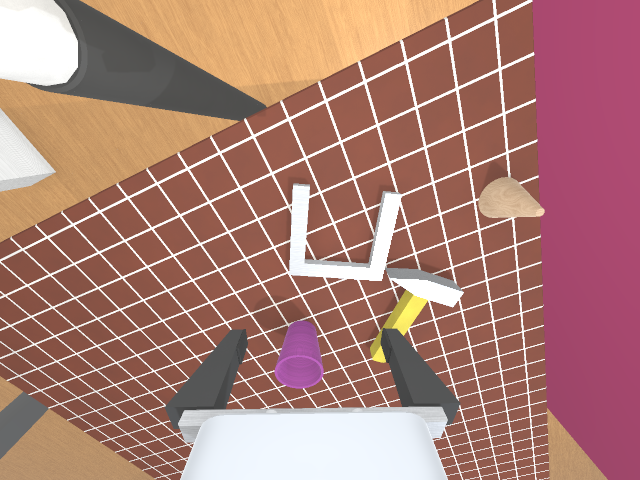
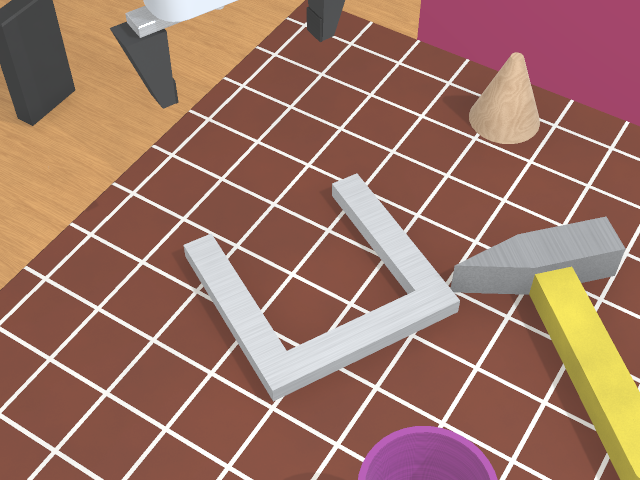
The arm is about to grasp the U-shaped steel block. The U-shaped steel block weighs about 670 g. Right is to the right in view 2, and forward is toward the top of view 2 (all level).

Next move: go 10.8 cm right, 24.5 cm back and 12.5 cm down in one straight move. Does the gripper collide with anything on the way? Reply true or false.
false
